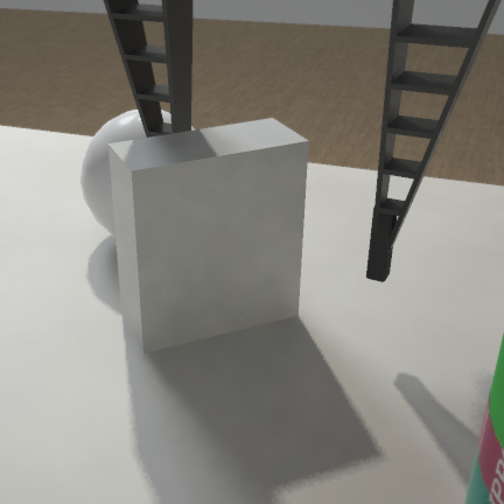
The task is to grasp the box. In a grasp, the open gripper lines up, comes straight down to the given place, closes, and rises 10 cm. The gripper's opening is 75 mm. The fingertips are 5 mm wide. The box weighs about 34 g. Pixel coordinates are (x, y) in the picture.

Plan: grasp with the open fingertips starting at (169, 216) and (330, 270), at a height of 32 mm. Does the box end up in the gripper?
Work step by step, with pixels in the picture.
Way in: clear.
The fingers overlap it by 42 mm from their tips.
Width at the pads: 36 mm
Once gripped, the pads press on it about 15° from head-on.
Weight: about 34 g
Center of mass: (208, 234), 13 mm horizontally from the middle of where it's gripped
The pads can hold that.
Answer: Yes
